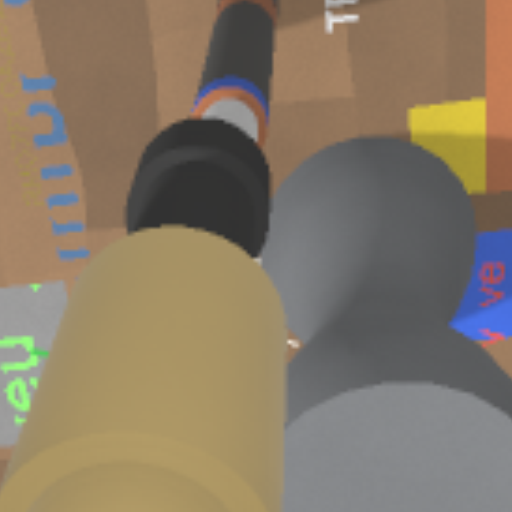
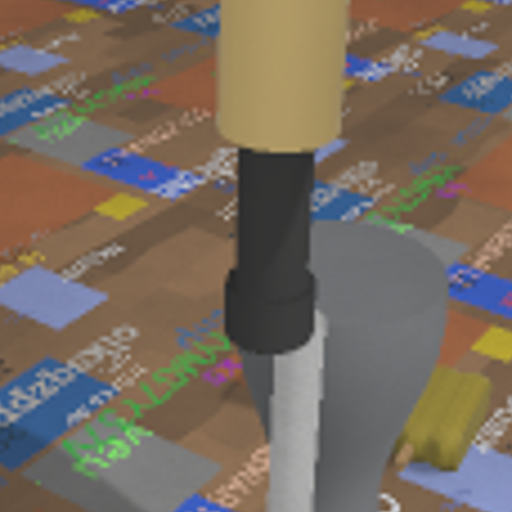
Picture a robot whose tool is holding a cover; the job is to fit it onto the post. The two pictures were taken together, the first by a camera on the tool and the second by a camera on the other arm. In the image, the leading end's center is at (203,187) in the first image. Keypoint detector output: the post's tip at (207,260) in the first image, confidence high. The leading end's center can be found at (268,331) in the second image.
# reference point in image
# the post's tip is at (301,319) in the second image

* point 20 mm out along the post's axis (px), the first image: (196,334)
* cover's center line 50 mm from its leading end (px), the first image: (163,400)
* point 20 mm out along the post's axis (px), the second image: (307,219)
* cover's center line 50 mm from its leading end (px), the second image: (281,57)
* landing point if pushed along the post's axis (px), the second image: (268,340)
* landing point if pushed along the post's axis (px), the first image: (204,181)
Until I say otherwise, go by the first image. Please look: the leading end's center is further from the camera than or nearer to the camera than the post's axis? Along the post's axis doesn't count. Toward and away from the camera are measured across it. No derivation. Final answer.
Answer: nearer
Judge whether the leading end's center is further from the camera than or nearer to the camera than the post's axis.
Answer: nearer
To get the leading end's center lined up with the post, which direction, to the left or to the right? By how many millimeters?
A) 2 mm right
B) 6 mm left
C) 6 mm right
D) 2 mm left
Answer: A
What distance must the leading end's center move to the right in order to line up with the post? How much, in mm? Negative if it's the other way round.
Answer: 2
